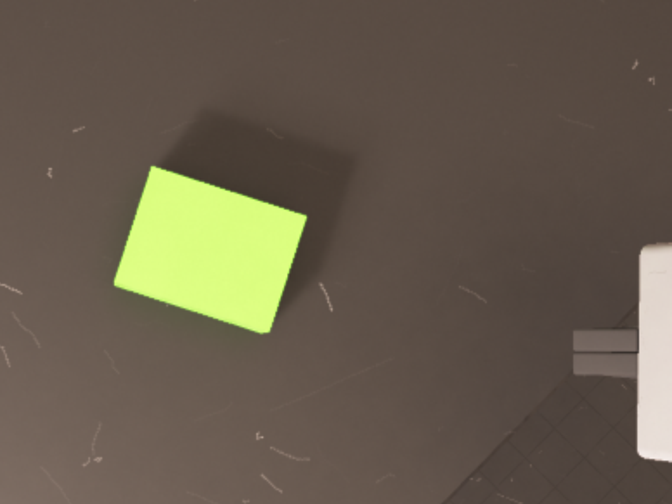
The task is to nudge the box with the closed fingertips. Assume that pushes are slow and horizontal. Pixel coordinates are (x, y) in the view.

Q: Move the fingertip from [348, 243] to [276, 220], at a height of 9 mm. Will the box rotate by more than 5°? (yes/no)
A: yes
